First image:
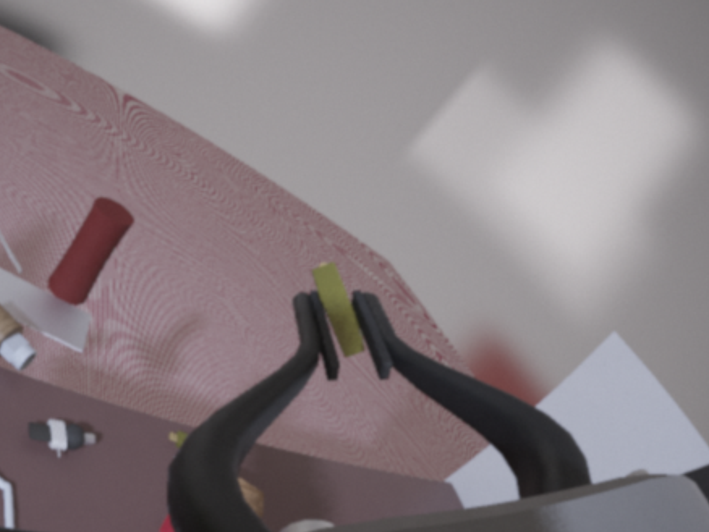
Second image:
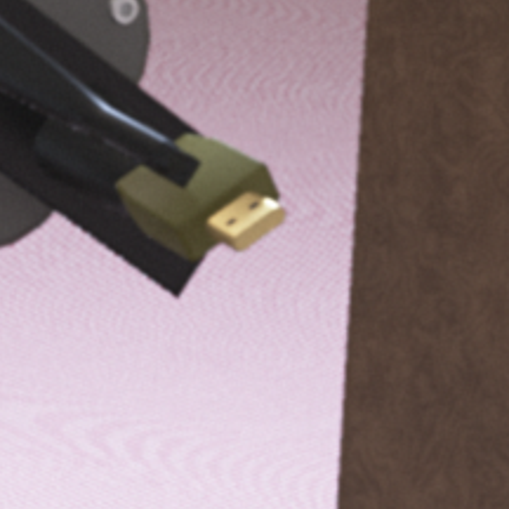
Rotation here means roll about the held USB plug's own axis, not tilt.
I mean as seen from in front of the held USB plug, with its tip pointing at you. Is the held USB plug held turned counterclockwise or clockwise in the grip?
Clockwise

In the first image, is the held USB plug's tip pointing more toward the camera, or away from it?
Away
